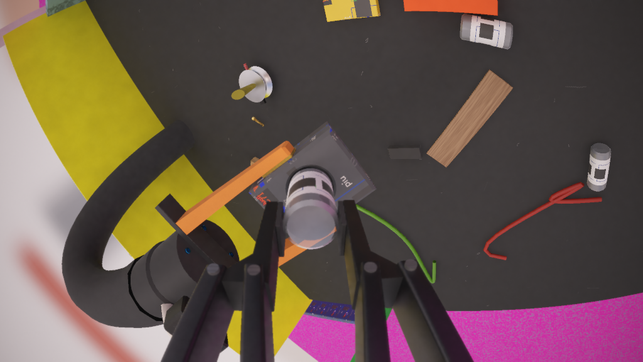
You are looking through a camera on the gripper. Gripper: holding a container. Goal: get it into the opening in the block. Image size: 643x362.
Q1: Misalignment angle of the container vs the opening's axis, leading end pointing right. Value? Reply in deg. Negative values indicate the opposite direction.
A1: 0
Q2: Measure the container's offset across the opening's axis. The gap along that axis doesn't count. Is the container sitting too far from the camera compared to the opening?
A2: No
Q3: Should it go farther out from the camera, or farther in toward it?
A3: Farther out from the camera, 1.1 mm.
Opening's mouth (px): (310, 189)
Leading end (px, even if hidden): (310, 187)
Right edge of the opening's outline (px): (334, 188)
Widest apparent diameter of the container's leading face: 36 px
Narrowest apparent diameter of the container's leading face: 33 px
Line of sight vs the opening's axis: 21°
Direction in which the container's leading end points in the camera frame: [-0.04, -0.34, 0.94]
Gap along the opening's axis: 0.2 mm
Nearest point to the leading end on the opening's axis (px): (310, 189)
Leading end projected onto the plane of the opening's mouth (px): (310, 187)
